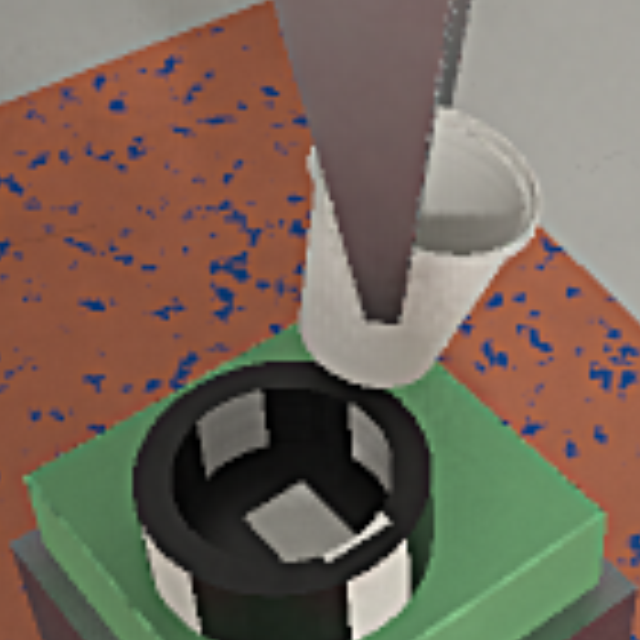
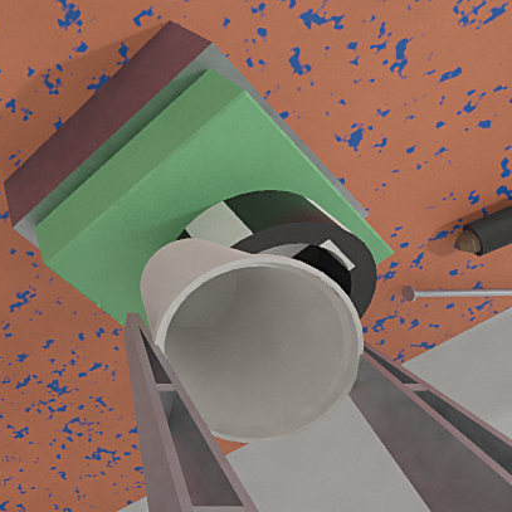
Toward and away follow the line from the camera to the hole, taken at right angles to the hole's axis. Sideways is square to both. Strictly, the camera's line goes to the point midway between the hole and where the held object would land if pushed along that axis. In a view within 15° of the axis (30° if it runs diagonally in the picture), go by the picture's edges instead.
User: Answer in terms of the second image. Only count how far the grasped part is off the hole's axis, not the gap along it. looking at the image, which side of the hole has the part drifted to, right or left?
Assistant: left

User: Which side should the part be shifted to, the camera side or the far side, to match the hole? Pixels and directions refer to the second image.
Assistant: The far side, 26.4 mm.

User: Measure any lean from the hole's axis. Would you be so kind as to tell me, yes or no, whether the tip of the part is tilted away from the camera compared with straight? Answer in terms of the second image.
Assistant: Yes
